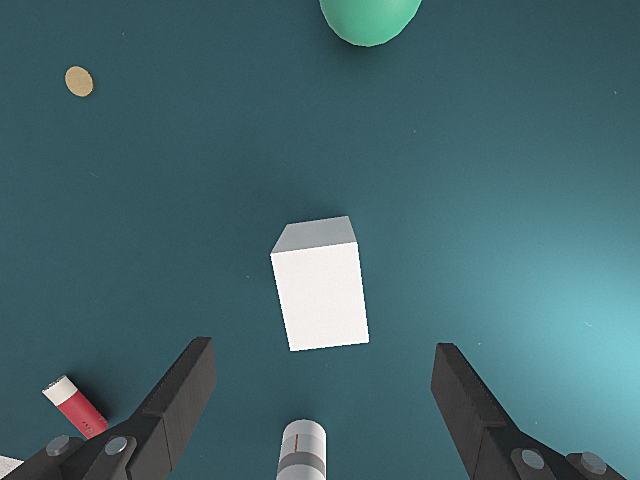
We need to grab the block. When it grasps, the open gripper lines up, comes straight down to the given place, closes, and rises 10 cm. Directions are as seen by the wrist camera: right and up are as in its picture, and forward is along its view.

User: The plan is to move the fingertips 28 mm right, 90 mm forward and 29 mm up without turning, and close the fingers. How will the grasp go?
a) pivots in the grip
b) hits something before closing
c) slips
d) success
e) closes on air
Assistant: b

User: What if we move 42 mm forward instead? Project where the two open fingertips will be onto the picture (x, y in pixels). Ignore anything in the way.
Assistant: (241, 330) and (404, 334)

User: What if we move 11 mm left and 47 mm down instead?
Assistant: (189, 470) and (407, 477)

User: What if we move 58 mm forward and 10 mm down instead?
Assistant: (248, 338) and (397, 342)

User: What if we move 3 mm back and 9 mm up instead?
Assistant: (212, 341) and (435, 346)

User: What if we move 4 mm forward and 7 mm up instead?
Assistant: (217, 341) and (429, 346)

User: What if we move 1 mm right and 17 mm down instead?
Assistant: (216, 399) and (434, 405)

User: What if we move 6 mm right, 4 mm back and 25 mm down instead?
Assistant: (226, 425) and (452, 432)

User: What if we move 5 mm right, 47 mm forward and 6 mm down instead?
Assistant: (251, 338) and (410, 342)
